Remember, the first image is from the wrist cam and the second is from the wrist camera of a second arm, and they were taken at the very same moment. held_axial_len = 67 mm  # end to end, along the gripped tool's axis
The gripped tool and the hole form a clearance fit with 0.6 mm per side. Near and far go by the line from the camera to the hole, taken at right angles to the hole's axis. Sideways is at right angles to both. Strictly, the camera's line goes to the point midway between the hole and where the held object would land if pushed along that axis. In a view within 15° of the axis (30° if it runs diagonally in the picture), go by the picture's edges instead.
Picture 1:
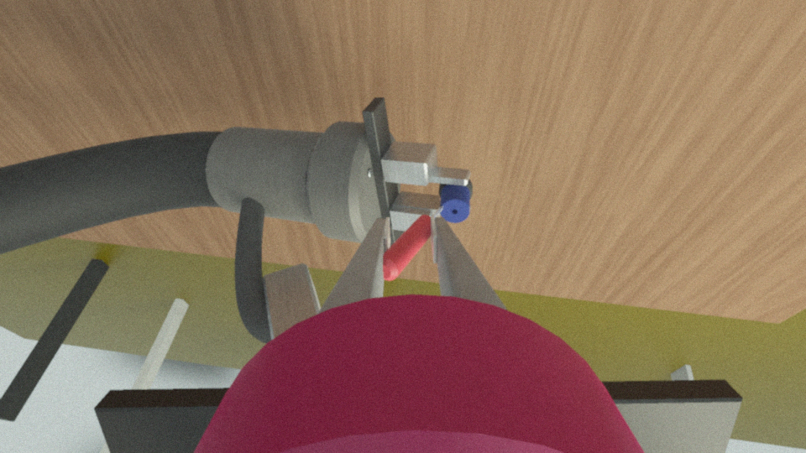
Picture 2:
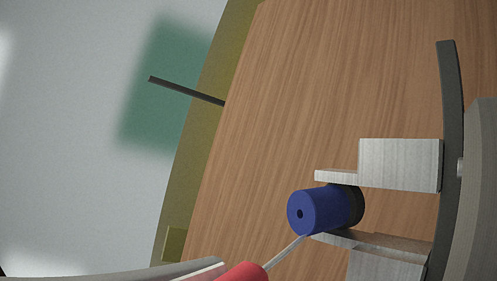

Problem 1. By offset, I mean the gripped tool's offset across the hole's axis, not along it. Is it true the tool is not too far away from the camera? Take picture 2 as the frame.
Yes
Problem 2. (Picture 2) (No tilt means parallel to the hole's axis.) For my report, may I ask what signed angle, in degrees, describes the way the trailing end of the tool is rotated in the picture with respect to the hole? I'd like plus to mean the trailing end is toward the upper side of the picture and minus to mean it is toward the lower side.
-19°
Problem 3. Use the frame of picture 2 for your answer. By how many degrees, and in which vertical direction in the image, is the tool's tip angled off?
19° up
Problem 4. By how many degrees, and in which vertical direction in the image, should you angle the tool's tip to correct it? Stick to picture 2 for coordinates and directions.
19° down
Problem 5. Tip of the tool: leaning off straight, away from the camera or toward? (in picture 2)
Away
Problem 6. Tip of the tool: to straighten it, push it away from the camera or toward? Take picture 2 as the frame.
Toward
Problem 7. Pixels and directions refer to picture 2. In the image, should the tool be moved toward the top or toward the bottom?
Top
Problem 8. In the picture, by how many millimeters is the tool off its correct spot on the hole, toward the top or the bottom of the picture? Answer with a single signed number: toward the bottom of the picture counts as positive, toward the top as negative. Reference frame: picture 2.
+7 mm
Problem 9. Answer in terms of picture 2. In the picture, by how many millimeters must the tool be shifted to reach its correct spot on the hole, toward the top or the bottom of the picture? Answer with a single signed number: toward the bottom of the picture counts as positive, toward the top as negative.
-7 mm
